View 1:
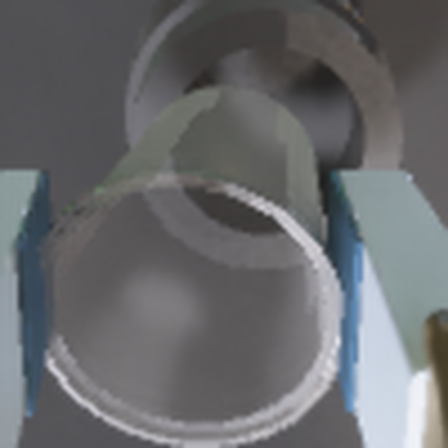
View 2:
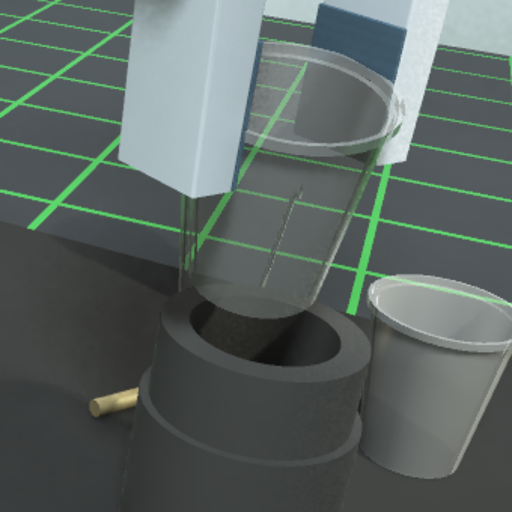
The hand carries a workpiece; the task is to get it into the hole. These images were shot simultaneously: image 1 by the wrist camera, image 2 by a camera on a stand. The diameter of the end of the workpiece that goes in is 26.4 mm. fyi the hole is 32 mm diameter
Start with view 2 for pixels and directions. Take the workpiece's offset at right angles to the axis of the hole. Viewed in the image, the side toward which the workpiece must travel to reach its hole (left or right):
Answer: Right
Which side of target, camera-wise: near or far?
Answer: Near.
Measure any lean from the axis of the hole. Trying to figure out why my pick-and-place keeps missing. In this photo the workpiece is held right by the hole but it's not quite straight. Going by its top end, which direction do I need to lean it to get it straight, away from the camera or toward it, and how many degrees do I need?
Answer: Away from the camera, 13°
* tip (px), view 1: (229, 166)
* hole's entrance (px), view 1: (268, 142)
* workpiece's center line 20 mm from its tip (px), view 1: (210, 229)
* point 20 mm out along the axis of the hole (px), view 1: (276, 179)
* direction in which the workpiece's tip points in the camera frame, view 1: [0.10, -0.51, 0.85]
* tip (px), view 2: (253, 277)
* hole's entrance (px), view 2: (264, 329)
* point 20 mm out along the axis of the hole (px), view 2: (282, 243)
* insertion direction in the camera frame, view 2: [-0.09, 0.91, 0.41]
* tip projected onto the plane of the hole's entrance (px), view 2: (241, 335)
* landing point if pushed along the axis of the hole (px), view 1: (226, 142)
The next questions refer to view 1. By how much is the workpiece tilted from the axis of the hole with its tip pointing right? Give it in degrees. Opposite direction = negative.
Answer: 10
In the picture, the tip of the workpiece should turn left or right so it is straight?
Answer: left
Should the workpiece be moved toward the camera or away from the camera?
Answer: away from the camera
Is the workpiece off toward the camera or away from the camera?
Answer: toward the camera
